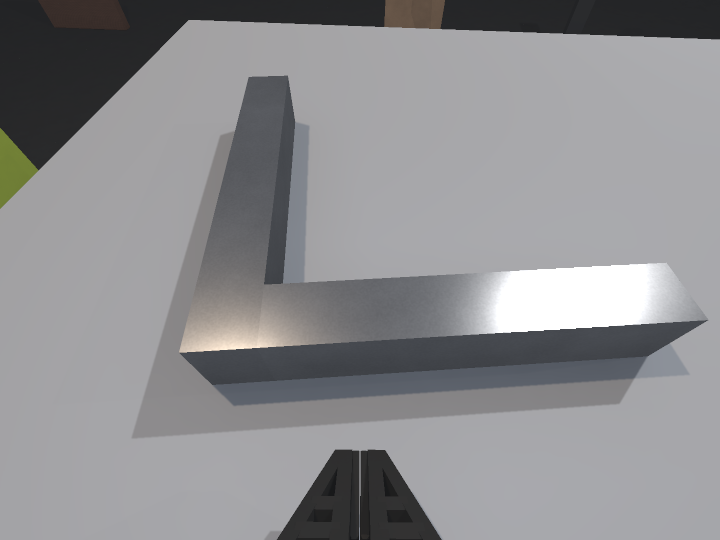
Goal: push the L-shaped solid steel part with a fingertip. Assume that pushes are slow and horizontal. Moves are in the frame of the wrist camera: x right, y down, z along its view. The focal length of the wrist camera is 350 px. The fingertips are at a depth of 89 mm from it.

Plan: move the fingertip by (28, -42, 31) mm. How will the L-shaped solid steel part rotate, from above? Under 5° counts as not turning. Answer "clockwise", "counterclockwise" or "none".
counterclockwise

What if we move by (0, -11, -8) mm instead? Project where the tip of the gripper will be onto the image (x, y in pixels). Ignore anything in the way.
(359, 451)

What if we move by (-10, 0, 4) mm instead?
(324, 468)

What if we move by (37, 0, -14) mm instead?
(531, 517)

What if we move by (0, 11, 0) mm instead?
(359, 520)
